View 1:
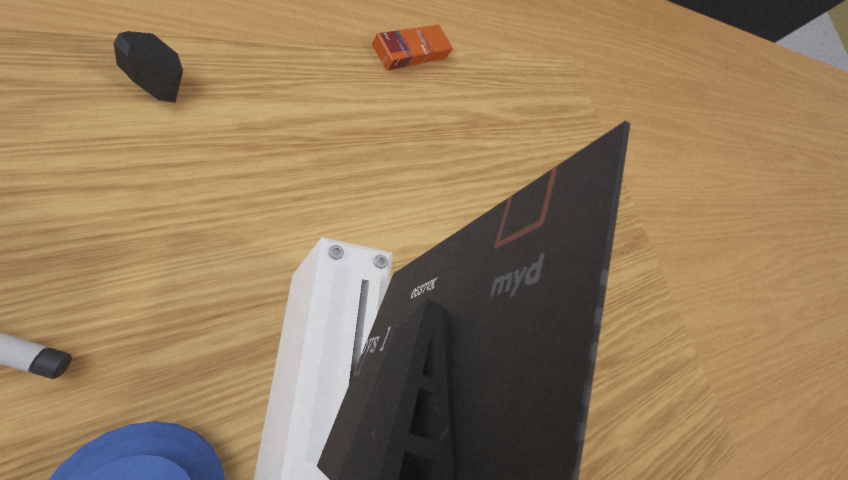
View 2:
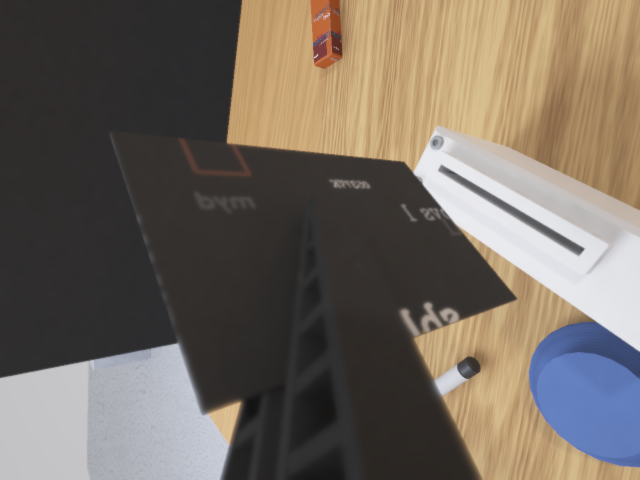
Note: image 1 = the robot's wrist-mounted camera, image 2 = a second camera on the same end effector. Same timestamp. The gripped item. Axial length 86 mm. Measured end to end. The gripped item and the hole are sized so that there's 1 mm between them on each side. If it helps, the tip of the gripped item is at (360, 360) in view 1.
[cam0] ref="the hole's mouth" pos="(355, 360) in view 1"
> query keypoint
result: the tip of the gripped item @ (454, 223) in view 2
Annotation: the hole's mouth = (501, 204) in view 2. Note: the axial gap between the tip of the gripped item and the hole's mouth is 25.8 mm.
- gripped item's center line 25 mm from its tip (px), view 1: (389, 356)
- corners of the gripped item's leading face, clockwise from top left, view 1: (391, 277), (394, 278), (321, 461), (318, 460)
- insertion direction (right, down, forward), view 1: [-0.46, 0.28, 0.84]
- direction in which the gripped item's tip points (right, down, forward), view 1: [-0.42, 0.28, 0.86]
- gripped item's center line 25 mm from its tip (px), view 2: (400, 227)
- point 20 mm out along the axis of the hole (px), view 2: (470, 201)
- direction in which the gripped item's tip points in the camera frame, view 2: [0.77, -0.08, 0.63]
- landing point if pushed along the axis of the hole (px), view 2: (495, 224)
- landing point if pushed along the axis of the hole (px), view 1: (335, 364)
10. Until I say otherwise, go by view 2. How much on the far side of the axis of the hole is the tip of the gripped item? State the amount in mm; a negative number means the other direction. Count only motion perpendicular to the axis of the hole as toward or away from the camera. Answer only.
1
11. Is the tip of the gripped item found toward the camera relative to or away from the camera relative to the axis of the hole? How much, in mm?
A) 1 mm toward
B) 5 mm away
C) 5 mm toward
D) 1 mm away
D
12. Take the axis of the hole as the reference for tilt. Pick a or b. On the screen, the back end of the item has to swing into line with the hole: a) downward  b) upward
b
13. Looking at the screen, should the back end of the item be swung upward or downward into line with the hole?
upward
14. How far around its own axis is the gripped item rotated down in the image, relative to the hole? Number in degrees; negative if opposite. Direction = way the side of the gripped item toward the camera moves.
15.6
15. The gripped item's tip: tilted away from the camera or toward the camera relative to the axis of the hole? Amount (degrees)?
toward, 0.6°
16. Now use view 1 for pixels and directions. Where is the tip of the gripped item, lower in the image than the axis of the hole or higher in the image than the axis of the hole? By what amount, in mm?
0 mm
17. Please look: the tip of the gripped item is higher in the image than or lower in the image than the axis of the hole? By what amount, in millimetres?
0 mm
